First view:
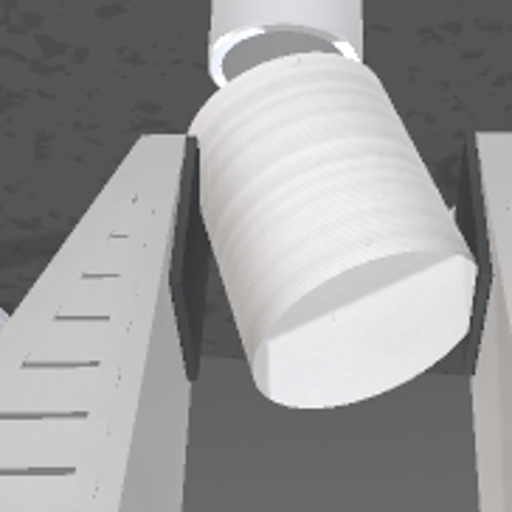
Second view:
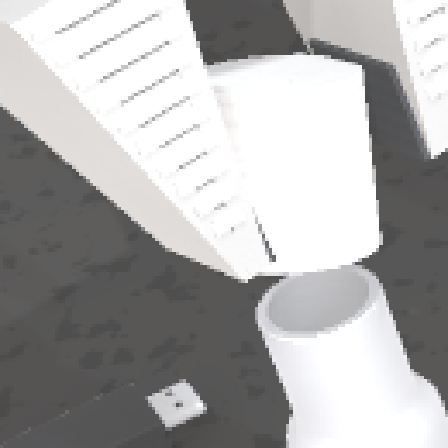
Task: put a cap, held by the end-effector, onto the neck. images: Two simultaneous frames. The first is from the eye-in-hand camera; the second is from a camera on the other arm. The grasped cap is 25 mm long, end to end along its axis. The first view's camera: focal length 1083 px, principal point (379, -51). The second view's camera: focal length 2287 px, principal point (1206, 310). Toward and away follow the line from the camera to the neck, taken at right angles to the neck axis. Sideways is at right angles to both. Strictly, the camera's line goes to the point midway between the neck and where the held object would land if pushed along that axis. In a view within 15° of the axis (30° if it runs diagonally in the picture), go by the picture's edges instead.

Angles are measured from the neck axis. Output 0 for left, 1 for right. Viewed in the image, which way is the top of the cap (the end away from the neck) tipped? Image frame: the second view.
1
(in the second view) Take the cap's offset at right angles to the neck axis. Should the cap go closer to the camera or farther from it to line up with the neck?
Closer
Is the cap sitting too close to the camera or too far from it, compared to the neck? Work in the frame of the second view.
Too far
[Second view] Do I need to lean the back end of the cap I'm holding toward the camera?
Yes.
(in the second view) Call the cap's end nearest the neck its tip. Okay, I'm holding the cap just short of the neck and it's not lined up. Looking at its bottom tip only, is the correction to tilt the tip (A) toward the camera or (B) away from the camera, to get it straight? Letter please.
B
